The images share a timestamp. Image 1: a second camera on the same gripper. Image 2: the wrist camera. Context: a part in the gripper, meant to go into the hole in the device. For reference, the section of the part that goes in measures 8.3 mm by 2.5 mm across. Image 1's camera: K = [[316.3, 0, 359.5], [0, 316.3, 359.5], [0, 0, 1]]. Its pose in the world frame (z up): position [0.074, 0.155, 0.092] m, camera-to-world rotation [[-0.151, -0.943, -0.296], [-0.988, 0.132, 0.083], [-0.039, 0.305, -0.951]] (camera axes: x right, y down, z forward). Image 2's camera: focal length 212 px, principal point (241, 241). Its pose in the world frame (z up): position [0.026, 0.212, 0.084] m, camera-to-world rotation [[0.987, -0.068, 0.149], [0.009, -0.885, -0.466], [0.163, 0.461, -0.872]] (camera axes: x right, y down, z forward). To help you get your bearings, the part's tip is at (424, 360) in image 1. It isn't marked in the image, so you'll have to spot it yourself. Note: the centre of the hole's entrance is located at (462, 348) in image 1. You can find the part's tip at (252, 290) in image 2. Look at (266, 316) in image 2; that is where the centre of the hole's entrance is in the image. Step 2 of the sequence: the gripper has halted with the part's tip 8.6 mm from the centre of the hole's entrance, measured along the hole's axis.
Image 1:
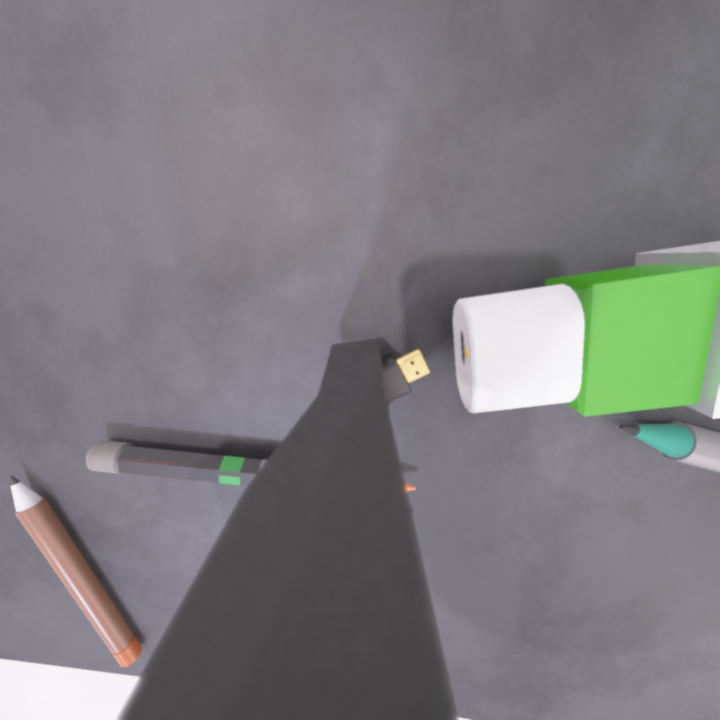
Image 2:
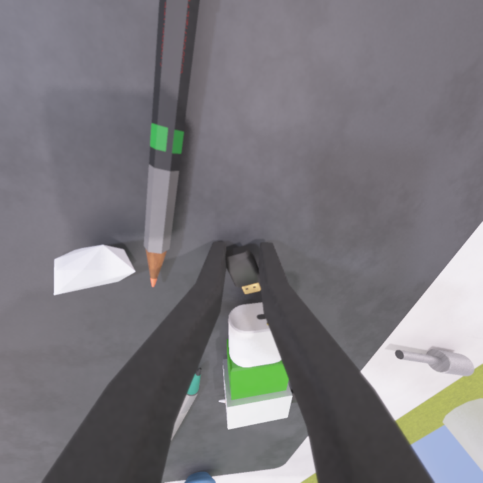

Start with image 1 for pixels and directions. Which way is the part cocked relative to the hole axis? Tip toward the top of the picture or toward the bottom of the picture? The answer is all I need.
Up
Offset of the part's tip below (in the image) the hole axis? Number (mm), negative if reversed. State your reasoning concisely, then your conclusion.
Tip at (424, 360), hole at (462, 348)
Gap along the axis ≈ 8.6 mm
Pushed straight in, it lands at (455, 356)
Its miss has a component of 7.5 px toward the bottom of the picture
Scale that way ≈ 3.79 px/mm
Offset = 7.5 / 3.79 = 2.0 mm
Answer: 2.0
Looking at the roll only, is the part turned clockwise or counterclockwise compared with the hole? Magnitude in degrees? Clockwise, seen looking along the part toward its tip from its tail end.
10° clockwise
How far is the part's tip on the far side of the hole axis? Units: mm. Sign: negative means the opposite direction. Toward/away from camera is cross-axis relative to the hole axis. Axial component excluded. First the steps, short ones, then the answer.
Image 1: tip at (424, 360), hole at (462, 348)
Image 2: tip at (252, 290), hole at (266, 316)
Let g be the gap along the axis, d the offset away from image 1's camera, and s the offset downward in image 1
s ≈ 2.0 mm
In image 1 it looks 10.5 mm out along the axis: 0.97 g + 0.23 d = 10.5
In image 2 it looks -7.4 mm across the axis (right is positive): -0.61 d - 0.79 s = -7.4
Solving: g = 8.6 mm, d = 9.5 mm
Answer: 9.5
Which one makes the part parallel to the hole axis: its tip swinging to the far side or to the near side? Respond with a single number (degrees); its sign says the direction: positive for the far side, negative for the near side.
5
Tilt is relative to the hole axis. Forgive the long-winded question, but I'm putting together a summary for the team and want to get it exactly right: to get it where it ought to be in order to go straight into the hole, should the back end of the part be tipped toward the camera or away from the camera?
Toward
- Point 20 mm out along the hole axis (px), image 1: (382, 358)
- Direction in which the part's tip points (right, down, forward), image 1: [0.88, -0.44, -0.15]
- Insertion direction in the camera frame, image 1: [0.99, -0.13, -0.08]
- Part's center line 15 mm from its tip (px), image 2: (242, 267)
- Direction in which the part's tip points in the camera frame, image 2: [0.31, 0.80, 0.51]
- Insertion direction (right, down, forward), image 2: [-0.01, 0.88, 0.47]
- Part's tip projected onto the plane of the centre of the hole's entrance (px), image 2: (252, 304)
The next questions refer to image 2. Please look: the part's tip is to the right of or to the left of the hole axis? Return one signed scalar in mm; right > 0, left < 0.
-7.1
